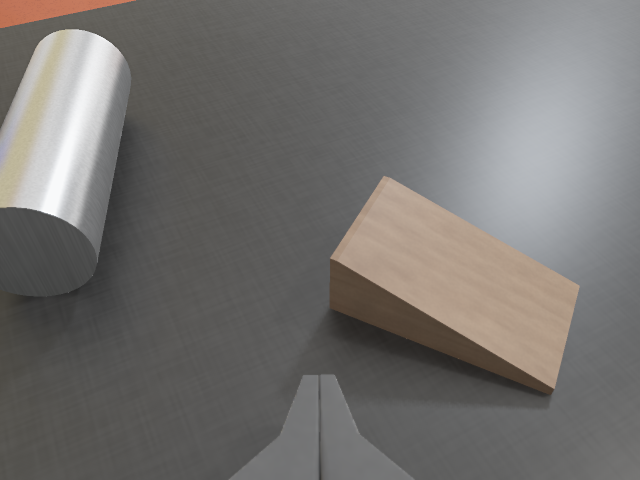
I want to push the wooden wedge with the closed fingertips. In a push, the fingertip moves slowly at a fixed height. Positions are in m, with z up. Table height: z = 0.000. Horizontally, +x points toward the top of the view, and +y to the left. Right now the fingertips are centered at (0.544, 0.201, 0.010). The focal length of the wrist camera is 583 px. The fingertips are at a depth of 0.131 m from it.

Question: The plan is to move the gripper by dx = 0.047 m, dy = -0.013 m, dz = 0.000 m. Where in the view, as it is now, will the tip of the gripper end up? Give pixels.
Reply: (365, 253)

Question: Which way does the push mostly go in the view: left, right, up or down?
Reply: up

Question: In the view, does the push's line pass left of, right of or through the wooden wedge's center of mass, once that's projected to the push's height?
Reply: Left of it

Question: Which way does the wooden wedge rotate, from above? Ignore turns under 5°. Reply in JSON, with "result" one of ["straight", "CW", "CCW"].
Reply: {"result": "CW"}
